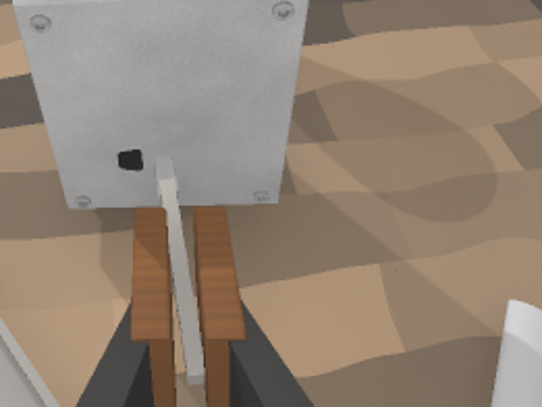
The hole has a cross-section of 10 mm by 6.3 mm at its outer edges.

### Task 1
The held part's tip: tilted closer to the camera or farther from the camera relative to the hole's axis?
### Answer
closer
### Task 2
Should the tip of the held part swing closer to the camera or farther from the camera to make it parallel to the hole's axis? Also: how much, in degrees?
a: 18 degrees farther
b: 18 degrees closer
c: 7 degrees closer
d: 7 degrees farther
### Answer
d
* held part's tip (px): (162, 159)
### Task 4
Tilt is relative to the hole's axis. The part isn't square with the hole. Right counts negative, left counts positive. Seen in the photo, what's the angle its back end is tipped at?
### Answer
-6°
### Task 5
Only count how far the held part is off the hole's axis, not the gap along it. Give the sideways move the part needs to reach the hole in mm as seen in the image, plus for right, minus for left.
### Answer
-9 mm
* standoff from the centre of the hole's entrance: 4 mm
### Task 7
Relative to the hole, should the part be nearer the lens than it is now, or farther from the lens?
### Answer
Farther
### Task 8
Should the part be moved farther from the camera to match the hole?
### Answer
Yes
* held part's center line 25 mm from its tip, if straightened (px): (166, 250)
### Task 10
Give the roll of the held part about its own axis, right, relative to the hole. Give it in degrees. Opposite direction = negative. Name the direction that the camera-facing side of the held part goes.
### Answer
0
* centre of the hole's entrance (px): (130, 160)
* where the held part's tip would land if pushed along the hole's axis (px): (162, 145)
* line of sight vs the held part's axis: 63 degrees
